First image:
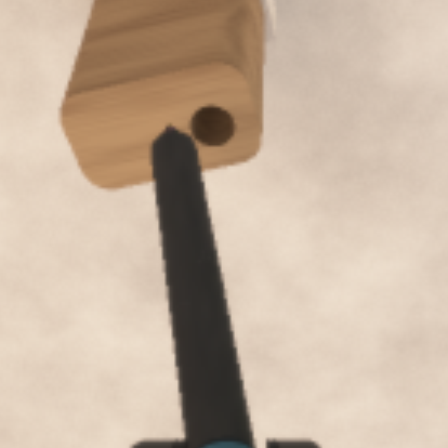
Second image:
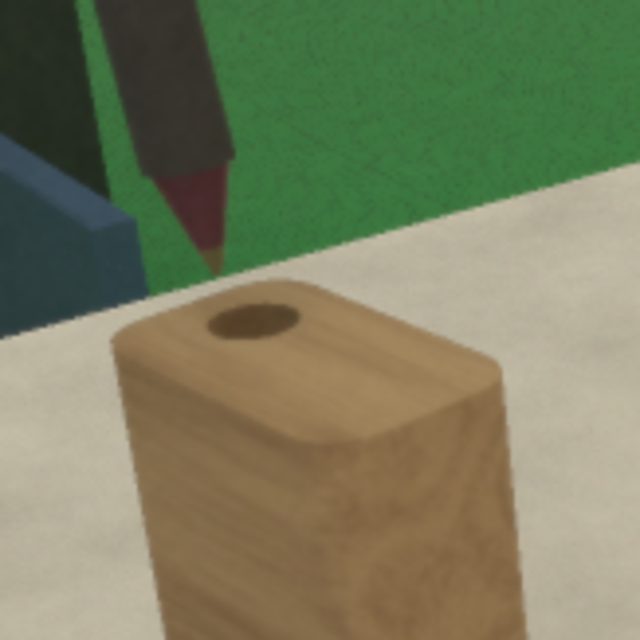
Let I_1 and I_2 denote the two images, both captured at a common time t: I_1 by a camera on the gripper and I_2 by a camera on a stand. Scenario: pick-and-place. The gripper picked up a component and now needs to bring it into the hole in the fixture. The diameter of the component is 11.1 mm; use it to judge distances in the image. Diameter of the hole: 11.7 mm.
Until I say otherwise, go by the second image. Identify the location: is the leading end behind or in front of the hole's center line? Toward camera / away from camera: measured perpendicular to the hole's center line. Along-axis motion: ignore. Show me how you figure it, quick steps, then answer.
The second image: leading end at (217, 273), hole at (253, 321)
The first image: leading end at (169, 126), hole at (212, 126)
Let g be the gap along the axis, d the offset away from the second image's camera, and s the offset to the right in the second image
s ≈ -3.4 mm
In the second image it looks 6.2 mm out along the axis: 0.92 g + 0.38 d = 6.2
In the first image it looks -10.4 mm across the axis (right is positive): 0.99 d - 0.17 s = -10.4
Solving: g = 11.3 mm, d = -11.1 mm
So: in front

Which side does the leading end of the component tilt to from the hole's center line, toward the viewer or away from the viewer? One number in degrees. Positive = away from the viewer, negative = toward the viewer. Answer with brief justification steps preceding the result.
If it were straight, the component would be seen about 69° from end-on
It's seen about 77° from end-on
Its back end leans 77 - 69 = 8° away from the viewer, so its leading end points toward the viewer
So: -8

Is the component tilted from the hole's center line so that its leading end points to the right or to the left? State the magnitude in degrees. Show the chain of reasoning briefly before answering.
Leading end at (217, 273)
30 mm back along its center line: (150, 23)
If it were straight, that would be at (179, 26)
The difference has a component of 28.0 px to the left
At about 9.21 px/mm, that's 28.0 / 9.21 = 3.0 mm
Its back end leans asin(3.0 / 30) = 6° that way, so its leading end points to the right
So: right, 6°
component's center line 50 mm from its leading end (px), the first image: (187, 237)
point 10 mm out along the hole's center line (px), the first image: (210, 147)
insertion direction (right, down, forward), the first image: [0.00, -0.74, 0.68]
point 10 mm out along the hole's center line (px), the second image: (242, 247)
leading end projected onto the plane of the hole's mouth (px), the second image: (231, 360)
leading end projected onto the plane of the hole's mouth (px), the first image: (173, 102)

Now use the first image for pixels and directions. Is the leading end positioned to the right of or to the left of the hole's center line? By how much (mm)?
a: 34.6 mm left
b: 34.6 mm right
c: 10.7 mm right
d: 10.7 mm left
d
